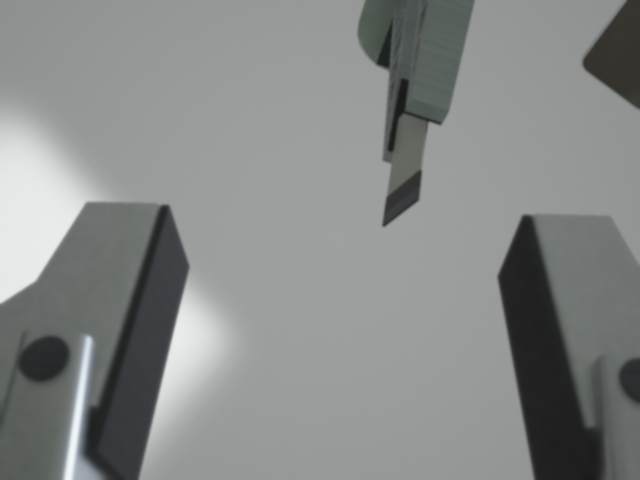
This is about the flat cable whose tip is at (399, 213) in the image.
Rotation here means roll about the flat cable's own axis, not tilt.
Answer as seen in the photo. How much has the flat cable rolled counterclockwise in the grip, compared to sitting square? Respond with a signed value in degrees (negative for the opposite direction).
-18
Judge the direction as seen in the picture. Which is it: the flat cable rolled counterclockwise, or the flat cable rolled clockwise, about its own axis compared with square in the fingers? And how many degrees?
clockwise, 18°
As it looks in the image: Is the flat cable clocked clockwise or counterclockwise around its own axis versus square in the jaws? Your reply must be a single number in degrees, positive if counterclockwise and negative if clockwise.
-18
